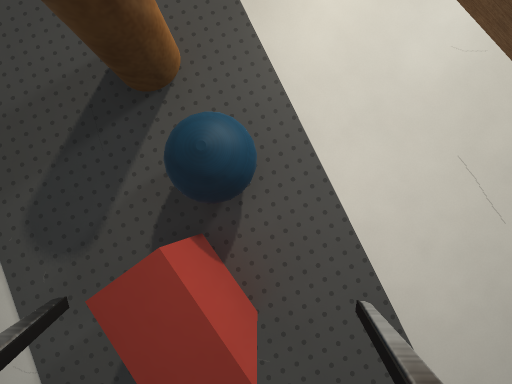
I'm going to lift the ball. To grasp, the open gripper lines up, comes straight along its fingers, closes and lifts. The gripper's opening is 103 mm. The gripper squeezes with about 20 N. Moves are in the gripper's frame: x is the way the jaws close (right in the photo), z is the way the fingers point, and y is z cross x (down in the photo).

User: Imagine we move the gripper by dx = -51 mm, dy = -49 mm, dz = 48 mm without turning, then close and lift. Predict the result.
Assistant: A finger hits the ball on the way in.

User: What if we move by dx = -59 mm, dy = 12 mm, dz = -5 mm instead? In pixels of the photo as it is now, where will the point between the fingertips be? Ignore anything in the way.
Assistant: (42, 341)

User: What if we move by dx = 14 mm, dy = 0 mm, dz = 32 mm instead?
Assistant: (253, 257)

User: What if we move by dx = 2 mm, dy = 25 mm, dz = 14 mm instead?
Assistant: (224, 328)

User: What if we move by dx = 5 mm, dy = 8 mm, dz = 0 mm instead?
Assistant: (226, 321)
